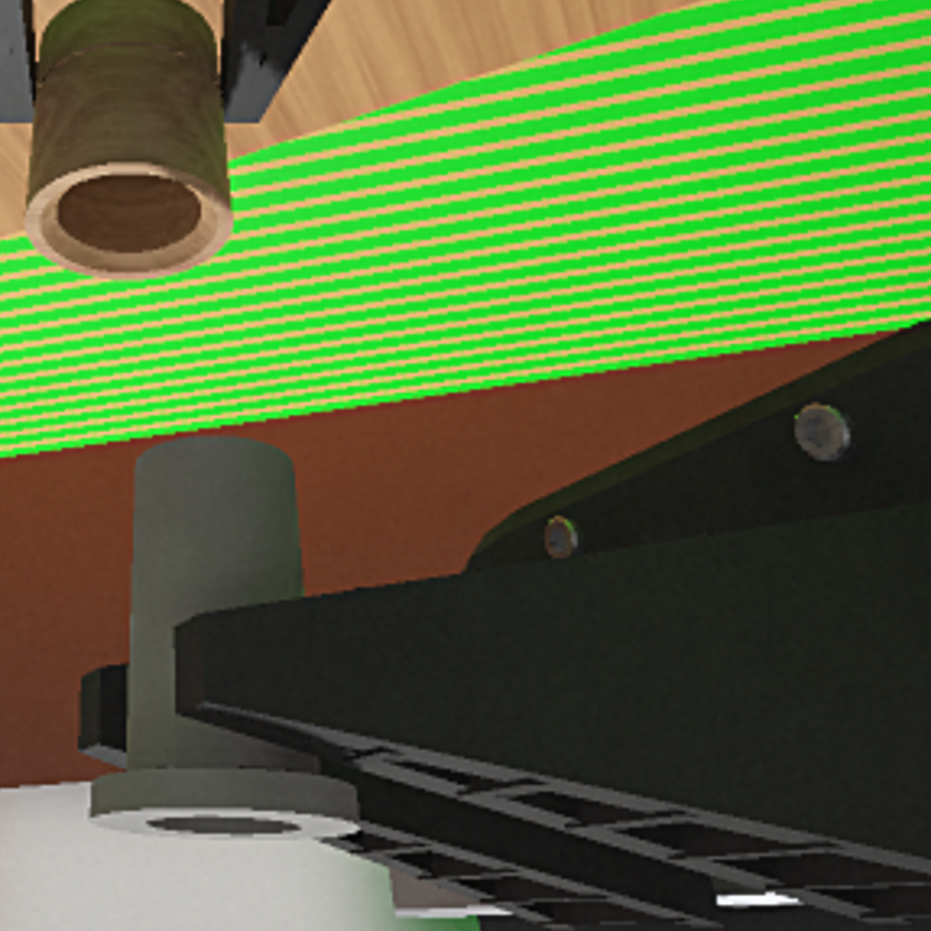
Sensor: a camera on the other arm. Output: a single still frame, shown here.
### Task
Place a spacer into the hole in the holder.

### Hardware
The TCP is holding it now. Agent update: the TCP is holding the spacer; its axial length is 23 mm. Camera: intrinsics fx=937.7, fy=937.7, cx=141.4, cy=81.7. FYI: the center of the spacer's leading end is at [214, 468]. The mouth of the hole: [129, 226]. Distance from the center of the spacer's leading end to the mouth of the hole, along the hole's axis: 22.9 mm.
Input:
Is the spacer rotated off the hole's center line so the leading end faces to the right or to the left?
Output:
Right
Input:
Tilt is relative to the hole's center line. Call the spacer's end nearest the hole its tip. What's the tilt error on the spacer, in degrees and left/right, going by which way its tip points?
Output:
2° right
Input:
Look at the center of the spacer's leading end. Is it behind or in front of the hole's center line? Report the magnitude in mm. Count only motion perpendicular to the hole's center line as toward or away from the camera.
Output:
Behind, 1.6 mm
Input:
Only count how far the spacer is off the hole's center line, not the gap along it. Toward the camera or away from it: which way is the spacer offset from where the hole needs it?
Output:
Away
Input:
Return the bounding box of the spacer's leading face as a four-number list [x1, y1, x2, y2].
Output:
[136, 435, 293, 497]
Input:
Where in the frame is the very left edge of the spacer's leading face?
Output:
[135, 467]
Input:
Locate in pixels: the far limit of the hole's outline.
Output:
[132, 265]
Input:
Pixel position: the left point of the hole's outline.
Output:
[55, 228]
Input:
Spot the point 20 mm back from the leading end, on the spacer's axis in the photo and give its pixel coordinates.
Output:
[221, 763]
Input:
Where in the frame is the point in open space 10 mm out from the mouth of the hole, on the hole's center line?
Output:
[129, 319]
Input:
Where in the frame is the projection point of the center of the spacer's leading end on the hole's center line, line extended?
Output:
[129, 463]
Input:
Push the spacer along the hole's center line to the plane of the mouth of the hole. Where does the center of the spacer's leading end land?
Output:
[199, 233]
